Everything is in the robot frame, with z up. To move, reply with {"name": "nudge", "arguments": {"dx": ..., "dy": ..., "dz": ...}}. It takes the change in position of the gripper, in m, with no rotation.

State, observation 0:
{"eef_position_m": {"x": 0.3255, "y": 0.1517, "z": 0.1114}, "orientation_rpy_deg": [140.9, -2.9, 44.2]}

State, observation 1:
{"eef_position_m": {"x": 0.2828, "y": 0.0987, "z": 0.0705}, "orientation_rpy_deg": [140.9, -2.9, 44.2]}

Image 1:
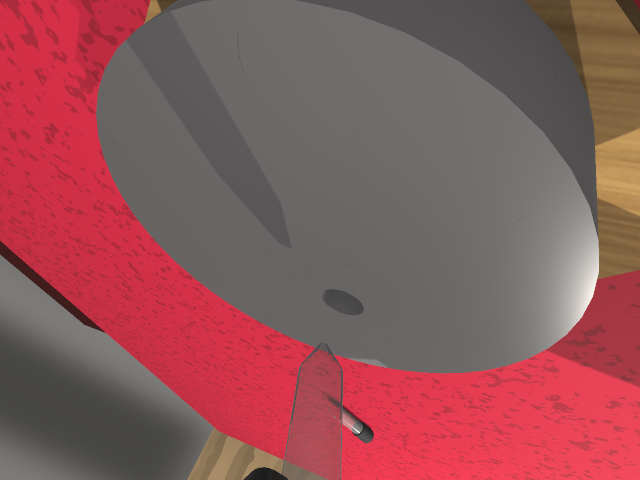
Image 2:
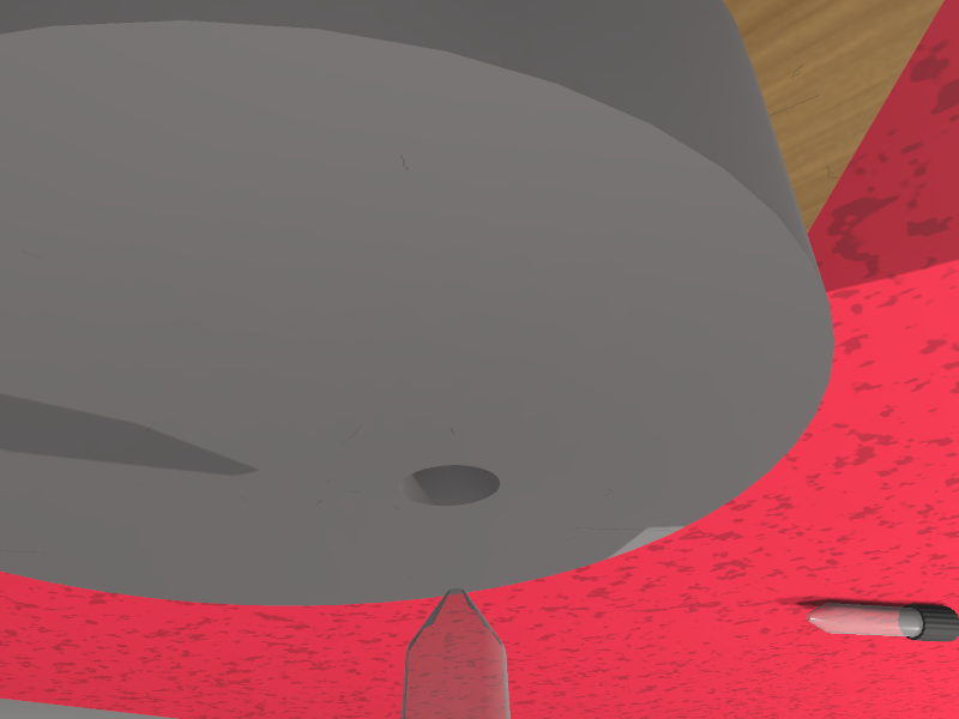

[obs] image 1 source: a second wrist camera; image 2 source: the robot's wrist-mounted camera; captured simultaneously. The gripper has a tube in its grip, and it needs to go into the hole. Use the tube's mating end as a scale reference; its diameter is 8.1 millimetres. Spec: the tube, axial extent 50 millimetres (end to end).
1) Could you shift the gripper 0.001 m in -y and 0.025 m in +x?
{"name": "nudge", "arguments": {"dx": 0.0250, "dy": -0.0010, "dz": 0.0000}}

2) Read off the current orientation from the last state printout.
[140.9, -2.9, 44.2]

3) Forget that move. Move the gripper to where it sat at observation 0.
{"name": "nudge", "arguments": {"dx": 0.0427, "dy": 0.0530, "dz": 0.0409}}

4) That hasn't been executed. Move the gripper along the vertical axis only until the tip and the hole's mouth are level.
{"name": "nudge", "arguments": {"dx": 0.0000, "dy": 0.0000, "dz": -0.0102}}
